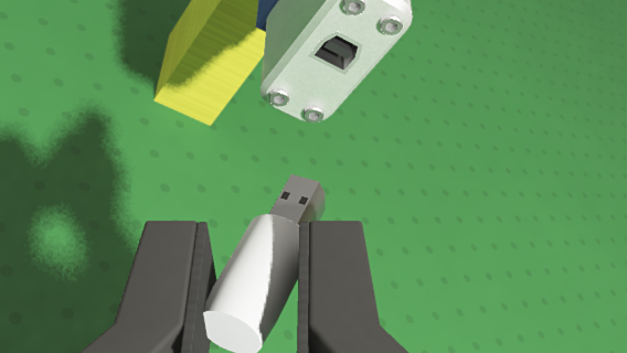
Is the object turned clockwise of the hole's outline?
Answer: No.
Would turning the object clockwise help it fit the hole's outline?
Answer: Yes.
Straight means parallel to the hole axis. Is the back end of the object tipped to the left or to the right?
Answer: left
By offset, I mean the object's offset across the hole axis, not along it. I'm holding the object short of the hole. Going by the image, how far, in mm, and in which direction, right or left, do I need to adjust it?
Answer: 6.5 mm, right
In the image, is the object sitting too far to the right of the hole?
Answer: No
